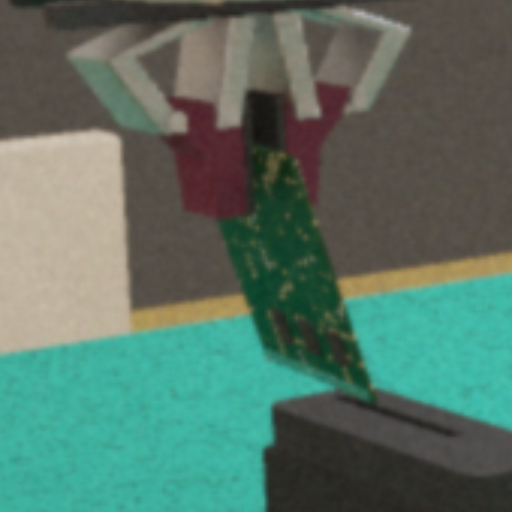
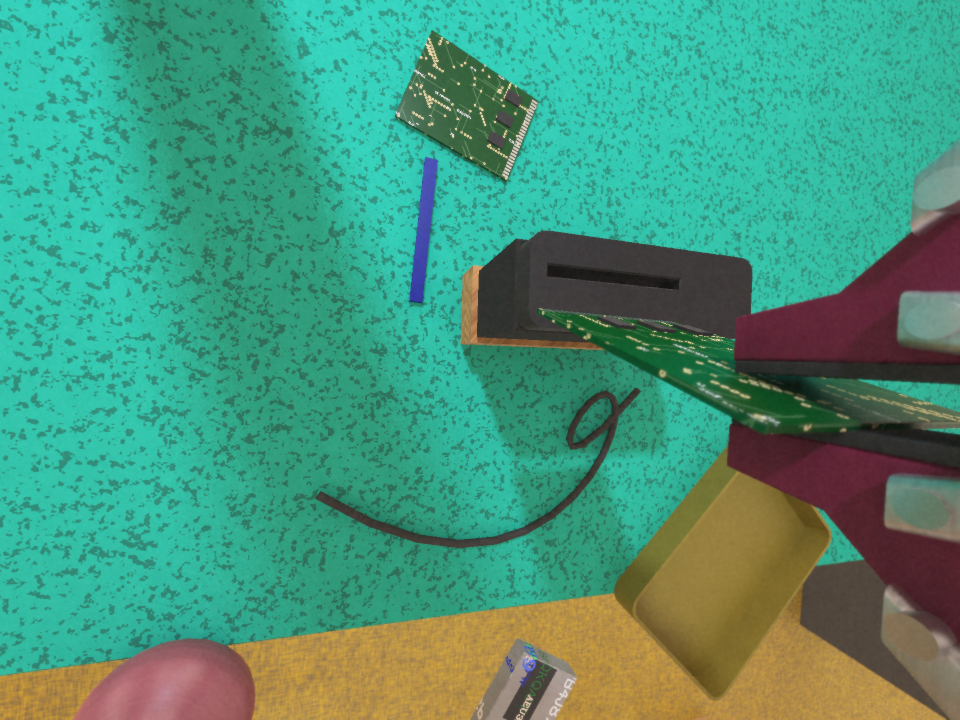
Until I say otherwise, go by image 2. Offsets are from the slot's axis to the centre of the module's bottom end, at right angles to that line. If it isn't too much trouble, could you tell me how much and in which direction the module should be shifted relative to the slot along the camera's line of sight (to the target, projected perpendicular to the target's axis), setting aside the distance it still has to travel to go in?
14.4 mm away from the camera
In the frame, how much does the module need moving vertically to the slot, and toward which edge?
12.7 mm, toward the top edge
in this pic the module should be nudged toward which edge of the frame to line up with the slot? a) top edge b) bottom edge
a
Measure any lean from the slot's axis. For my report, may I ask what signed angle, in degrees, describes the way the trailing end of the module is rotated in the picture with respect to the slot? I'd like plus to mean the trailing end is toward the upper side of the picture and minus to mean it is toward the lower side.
-19°
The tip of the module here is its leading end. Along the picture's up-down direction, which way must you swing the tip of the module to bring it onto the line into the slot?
Downward
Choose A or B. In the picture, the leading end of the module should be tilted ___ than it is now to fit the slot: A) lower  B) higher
A
